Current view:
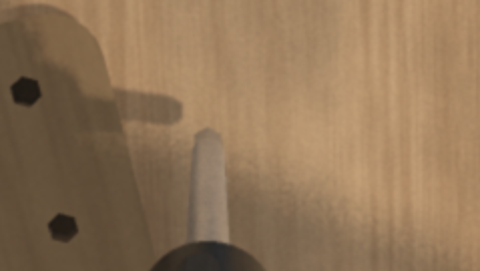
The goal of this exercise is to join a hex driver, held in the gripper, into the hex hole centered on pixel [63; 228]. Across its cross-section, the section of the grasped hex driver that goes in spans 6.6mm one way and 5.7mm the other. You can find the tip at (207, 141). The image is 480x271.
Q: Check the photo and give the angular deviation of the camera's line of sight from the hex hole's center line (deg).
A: 12°

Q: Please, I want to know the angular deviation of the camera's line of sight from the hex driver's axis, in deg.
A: 14°

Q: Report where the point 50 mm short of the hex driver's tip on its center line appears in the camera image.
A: (207, 218)

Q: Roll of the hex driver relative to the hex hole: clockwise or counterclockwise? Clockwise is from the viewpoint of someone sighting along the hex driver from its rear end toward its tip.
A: clockwise

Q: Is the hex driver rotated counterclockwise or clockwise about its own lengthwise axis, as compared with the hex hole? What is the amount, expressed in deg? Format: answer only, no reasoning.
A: clockwise, 13°

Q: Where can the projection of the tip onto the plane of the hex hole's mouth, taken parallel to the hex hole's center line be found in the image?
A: (200, 135)

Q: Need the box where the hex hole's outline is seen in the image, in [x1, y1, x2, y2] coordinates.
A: [47, 213, 78, 243]

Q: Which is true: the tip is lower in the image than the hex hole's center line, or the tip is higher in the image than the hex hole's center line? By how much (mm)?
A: higher, 20.0 mm

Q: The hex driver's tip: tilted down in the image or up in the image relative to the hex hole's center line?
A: up

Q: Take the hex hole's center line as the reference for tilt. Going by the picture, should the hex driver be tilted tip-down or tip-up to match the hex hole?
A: tip-down

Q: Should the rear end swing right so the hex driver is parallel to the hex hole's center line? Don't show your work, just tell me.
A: yes

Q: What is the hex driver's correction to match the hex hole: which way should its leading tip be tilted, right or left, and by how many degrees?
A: Left, 8 degrees

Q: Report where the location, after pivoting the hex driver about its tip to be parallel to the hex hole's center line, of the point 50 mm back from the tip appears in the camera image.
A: (249, 178)

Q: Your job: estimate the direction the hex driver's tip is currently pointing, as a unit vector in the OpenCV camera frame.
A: [0.00, -0.27, 0.96]

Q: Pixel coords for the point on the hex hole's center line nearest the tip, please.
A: (62, 239)

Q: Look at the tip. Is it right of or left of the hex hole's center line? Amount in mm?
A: right, 30.4 mm

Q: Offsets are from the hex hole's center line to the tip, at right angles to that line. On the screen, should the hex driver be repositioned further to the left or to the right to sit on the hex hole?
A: It should be repositioned further to the left.
